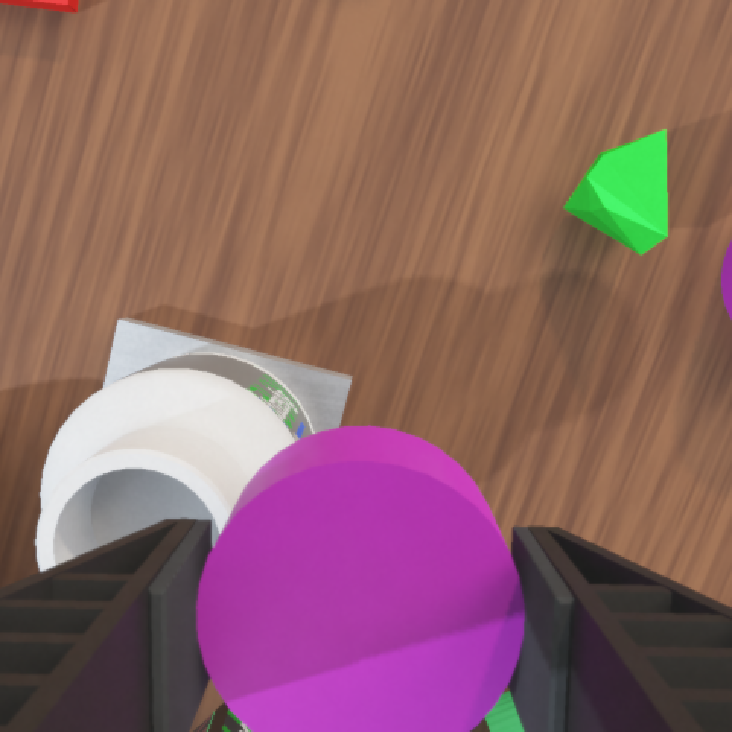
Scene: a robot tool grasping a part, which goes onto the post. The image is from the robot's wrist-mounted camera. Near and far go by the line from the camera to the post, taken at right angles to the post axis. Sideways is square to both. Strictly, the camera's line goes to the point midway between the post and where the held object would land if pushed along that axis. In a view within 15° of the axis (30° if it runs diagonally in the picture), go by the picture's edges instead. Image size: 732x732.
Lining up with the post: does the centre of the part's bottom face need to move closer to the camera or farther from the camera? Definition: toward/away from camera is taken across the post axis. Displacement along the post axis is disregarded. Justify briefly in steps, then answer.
Leading end at (361, 560), post at (137, 550)
Gap along the axis ≈ 19.1 mm
Pushed straight on, it lands at (362, 518)
Its miss has a component of 118.5 px closer to the camera
Scale that way ≈ 6.86 px/mm
Offset = 118.5 / 6.86 = 17.3 mm
=> farther

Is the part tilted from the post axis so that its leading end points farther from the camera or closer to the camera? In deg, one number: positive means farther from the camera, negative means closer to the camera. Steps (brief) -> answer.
If it were straight, the part would be seen about 17° from end-on
It's seen about 19° from end-on
Its rear end leans 19 - 17 = 2° farther from the camera, so its leading end points closer to the camera
=> -2
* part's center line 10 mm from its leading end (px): (360, 589)
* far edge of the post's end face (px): (101, 636)
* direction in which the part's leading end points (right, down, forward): [0.02, -0.19, 0.98]
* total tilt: 1 degree
